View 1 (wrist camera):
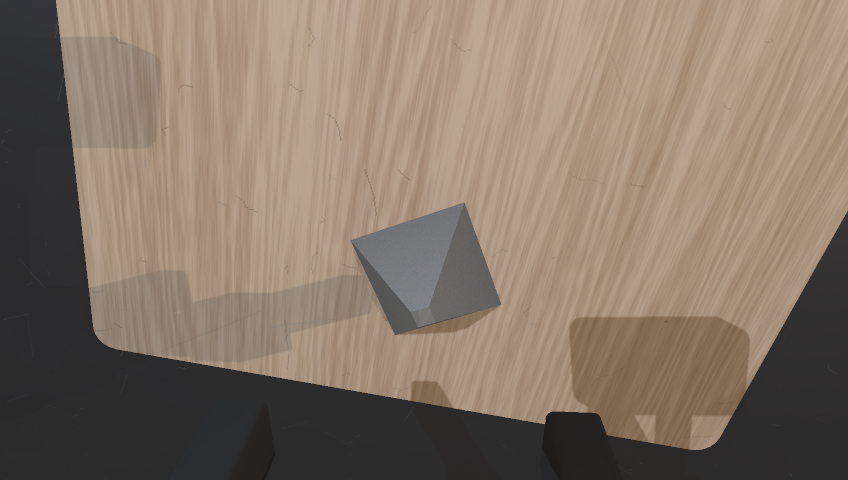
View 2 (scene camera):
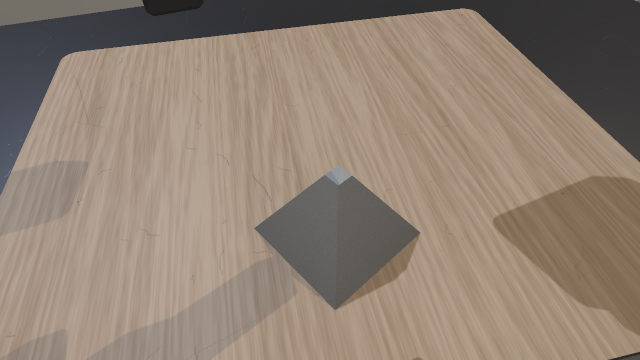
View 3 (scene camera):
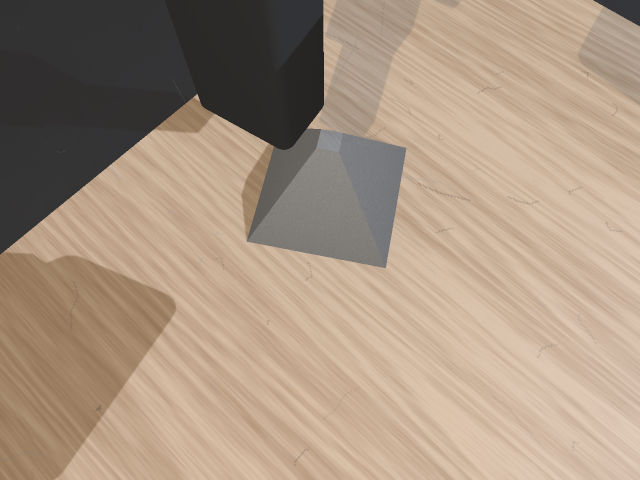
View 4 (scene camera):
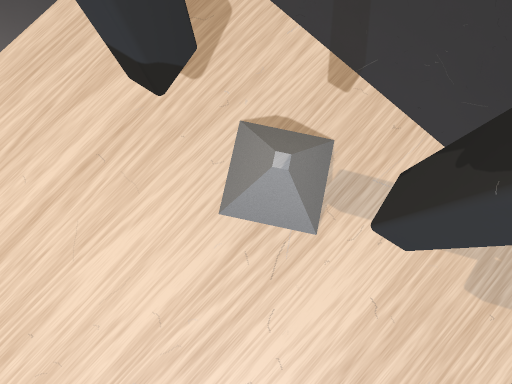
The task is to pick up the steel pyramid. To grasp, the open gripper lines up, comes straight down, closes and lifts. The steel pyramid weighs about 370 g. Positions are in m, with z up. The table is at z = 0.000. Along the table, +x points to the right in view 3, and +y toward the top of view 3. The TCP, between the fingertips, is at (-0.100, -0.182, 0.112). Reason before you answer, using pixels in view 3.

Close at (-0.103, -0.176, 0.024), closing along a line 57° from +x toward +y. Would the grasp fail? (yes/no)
Open fingertips: (297, 235) and (397, 94)
Their height above the table: 0.024 m
Way in: clear.
The fingers overlap it by 0.015 m from their tips.
They meet a corner or a slope.
That's too steep for friction to hold.
Answer: yes
